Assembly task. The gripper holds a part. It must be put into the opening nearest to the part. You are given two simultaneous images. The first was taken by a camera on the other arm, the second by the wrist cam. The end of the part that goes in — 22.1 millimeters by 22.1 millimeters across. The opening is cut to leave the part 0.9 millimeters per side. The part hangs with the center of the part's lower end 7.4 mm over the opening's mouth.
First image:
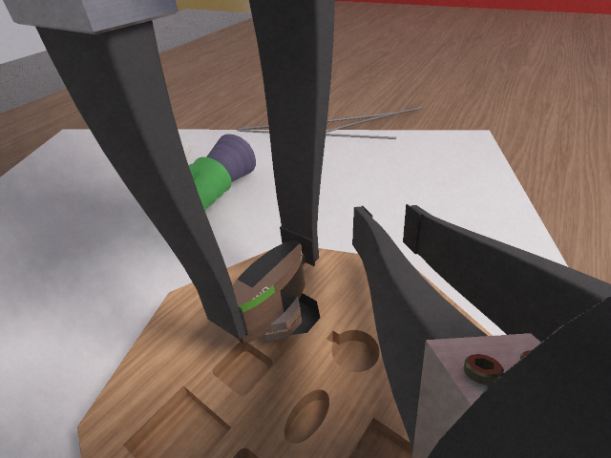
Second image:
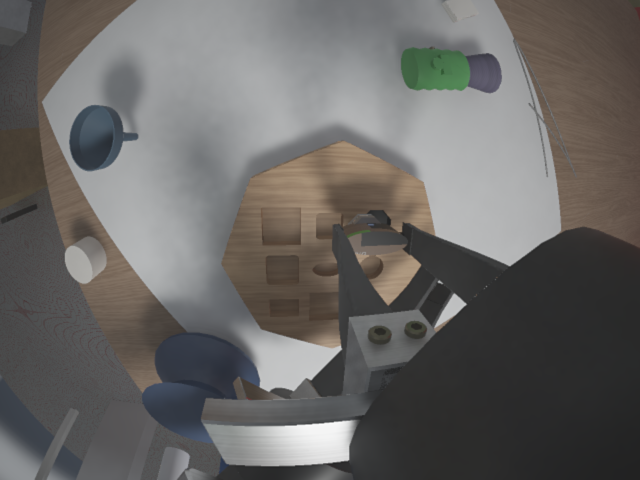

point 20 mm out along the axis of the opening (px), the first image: (290, 284)
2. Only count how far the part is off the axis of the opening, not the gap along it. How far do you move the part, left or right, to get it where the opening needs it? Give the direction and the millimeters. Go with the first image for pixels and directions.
8 mm right
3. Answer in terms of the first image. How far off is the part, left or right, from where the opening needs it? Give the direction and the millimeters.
8 mm left
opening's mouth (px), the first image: (293, 312)
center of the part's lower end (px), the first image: (275, 319)
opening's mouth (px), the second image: (375, 226)
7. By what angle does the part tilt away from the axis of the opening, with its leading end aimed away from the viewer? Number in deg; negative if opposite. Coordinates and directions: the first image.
-1
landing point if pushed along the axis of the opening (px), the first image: (277, 329)
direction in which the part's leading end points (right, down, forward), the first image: [0.07, 0.78, 0.63]
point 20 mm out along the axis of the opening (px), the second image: (384, 235)
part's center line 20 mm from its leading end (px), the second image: (371, 238)
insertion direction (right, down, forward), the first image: [0.05, 0.76, 0.64]
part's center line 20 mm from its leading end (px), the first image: (269, 288)
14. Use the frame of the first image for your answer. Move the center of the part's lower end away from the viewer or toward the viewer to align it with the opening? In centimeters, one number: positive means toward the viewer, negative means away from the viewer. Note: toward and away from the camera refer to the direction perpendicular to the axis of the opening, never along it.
-0.8
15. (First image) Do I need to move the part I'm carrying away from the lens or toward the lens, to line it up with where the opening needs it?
I need to move it away from the lens.
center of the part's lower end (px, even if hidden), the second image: (363, 229)
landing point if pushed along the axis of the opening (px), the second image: (360, 226)
